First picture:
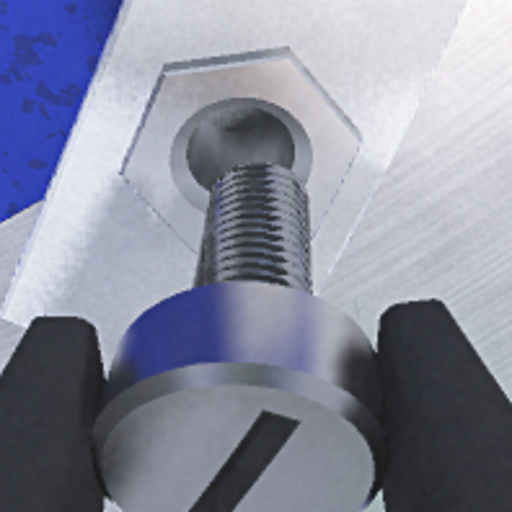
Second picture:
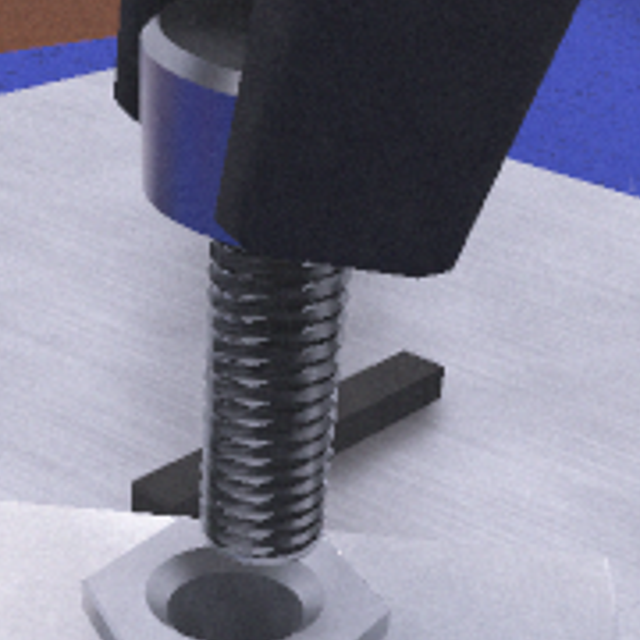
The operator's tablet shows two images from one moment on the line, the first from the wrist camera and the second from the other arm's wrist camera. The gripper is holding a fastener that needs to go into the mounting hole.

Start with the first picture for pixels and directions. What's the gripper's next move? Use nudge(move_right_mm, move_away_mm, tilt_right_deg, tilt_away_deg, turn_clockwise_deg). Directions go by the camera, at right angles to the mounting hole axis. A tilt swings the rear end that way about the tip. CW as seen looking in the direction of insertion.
nudge(-1.7, -3.1, 4, 0, 0)
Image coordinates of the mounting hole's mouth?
(241, 161)
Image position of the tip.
(258, 202)
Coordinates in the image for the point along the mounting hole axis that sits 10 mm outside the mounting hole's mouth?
(243, 200)
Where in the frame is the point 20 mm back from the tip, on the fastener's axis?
(251, 299)
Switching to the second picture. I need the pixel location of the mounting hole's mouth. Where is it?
(236, 592)
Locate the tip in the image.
(261, 531)
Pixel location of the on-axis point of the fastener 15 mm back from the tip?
(271, 393)
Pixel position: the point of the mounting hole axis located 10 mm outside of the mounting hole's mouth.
(238, 502)
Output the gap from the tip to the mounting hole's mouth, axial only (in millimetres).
5.3
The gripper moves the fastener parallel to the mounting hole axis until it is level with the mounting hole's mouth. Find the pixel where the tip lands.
(259, 578)
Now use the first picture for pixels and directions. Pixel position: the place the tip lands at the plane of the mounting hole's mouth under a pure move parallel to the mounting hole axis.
(256, 181)
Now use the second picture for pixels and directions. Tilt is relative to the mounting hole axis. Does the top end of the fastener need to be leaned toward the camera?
No
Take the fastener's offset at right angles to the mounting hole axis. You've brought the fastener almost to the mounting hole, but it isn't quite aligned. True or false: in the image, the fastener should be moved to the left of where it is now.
True
